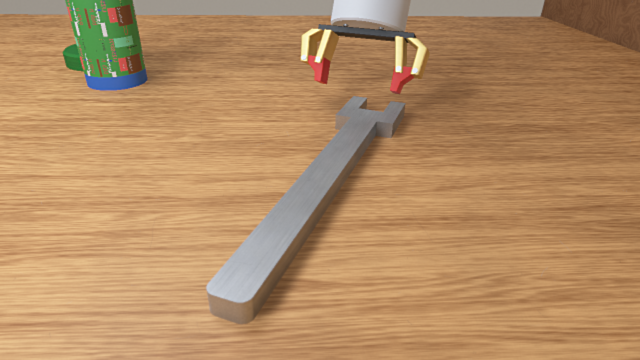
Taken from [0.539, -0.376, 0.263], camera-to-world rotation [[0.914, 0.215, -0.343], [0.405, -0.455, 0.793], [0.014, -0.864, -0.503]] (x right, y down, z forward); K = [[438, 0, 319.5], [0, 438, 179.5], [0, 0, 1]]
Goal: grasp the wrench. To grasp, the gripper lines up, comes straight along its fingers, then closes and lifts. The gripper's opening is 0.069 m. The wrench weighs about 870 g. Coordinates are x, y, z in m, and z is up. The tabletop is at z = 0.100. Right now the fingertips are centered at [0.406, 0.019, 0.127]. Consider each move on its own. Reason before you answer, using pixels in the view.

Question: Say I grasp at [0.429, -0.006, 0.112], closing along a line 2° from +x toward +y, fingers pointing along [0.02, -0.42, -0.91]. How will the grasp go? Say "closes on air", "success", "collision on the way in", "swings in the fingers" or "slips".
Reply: Open fingertips: [335, 108] and [407, 119]
Their height above the table: 0.012 m
Way in: clear.
The fingers overlap it by 0.007 m from their tips.
Width at the pads: 0.052 m
Once gripped, the pads press on it head-on.
Weight: about 870 g
Center of mass: [335, 163]
That's more twist than the pads can resist.
Answer: swings in the fingers

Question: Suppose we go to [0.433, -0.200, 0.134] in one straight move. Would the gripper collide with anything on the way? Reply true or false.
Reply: Path of the gripper's tip: [356, 87] to [269, 195]
Height above the table: 0.027 m to 0.034 m
Nothing is in the way.
Answer: false

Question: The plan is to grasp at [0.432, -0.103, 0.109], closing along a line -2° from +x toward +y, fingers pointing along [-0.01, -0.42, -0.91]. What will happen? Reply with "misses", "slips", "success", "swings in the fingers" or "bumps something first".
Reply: Open fingertips: [293, 151] and [377, 171]
Their height above the table: 0.009 m
Way in: clear.
The fingers overlap it by 0.010 m from their tips.
Width at the pads: 0.025 m
Once gripped, the pads press on it about 5° from head-on.
Weight: about 870 g
Center of mass: [335, 163]
The pads can hold that.
Answer: success

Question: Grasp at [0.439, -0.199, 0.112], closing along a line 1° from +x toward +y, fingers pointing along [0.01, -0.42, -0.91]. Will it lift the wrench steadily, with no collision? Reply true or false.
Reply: Open fingertips: [229, 215] and [336, 245]
Their height above the table: 0.012 m
Way in: clear.
The fingers overlap it by 0.008 m from their tips.
Width at the pads: 0.024 m
Once gripped, the pads press on it about 5° from head-on.
Weight: about 870 g
Center of mass: [335, 163]
That's more twist than the pads can resist.
Answer: false

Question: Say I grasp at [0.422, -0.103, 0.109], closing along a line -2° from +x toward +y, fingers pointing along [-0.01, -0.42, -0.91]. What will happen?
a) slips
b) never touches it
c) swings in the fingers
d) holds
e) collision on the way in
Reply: Open fingertips: [281, 149] and [363, 168]
Their height above the table: 0.009 m
Way in: clear.
The fingers overlap it by 0.010 m from their tips.
Width at the pads: 0.024 m
Once gripped, the pads press on it head-on.
Weight: about 870 g
Center of mass: [335, 163]
The pads can hold that.
Answer: d

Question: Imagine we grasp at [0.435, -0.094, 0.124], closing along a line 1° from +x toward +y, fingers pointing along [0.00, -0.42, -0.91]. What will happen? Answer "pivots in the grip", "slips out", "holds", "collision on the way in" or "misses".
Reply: Open fingertips: [301, 130] and [387, 147]
Their height above the table: 0.024 m
Way in: clear.
Between the pads: nothing. They close 0.006 m short of it.
Answer: misses

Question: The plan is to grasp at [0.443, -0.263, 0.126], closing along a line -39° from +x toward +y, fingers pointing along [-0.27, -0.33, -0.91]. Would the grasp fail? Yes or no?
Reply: Open fingertips: [198, 241] and [242, 345]
Their height above the table: 0.026 m
Way in: clear.
Between the pads: nothing. They close 0.008 m short of it.
Answer: Yes

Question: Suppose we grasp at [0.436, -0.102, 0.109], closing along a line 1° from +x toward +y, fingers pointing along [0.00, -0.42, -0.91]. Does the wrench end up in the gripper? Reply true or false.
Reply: Open fingertips: [297, 153] and [383, 171]
Their height above the table: 0.009 m
Way in: clear.
The fingers overlap it by 0.011 m from their tips.
Width at the pads: 0.024 m
Once gripped, the pads press on it head-on.
Weight: about 870 g
Center of mass: [335, 163]
The pads can hold that.
Answer: true
